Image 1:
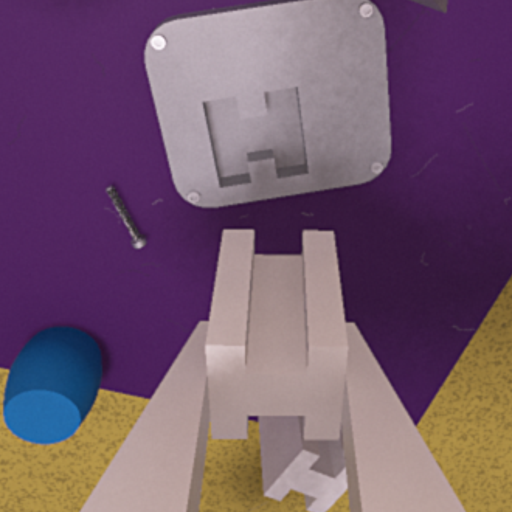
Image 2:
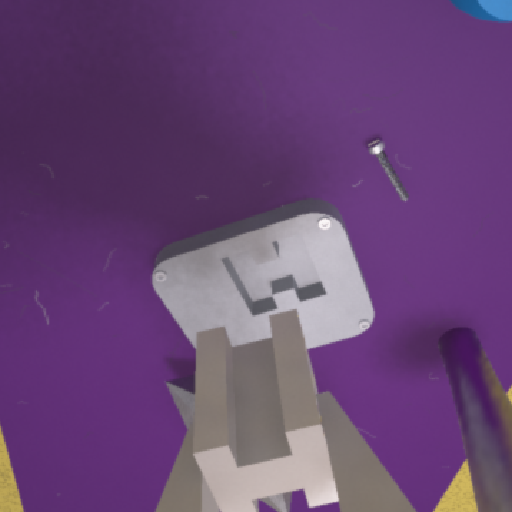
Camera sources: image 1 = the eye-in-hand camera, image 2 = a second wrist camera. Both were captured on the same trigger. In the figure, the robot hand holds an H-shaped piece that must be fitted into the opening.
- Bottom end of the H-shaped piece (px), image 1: [277, 273]
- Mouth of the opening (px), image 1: [257, 139]
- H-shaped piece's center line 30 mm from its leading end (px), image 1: [276, 360]
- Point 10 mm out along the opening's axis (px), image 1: [259, 150]
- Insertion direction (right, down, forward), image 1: [-0.09, -0.44, 0.89]
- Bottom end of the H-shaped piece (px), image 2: [258, 357]
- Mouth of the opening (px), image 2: [275, 277]
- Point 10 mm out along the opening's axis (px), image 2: [276, 294]
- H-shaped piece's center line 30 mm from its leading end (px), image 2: [267, 443]
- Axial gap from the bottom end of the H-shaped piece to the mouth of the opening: 54.6 mm
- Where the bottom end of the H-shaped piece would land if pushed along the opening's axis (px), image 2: [258, 243]
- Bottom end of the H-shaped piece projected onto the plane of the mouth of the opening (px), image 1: [264, 184]
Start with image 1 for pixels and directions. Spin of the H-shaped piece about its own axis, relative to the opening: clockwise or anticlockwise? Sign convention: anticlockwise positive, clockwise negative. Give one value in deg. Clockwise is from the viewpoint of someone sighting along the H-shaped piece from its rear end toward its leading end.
-8
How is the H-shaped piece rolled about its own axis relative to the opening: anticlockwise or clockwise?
Clockwise
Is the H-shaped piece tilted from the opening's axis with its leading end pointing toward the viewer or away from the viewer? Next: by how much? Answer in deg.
Toward, 4 degrees
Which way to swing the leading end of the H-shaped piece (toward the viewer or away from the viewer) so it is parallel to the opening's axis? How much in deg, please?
Away, 4 degrees
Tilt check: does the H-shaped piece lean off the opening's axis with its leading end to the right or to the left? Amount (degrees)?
Right, 6 degrees
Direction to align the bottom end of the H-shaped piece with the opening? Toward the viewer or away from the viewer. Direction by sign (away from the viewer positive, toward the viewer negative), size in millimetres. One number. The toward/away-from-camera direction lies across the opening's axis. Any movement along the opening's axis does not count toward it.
-16.7
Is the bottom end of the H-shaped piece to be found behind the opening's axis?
Yes
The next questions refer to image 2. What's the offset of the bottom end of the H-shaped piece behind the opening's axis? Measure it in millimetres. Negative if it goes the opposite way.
-15.7
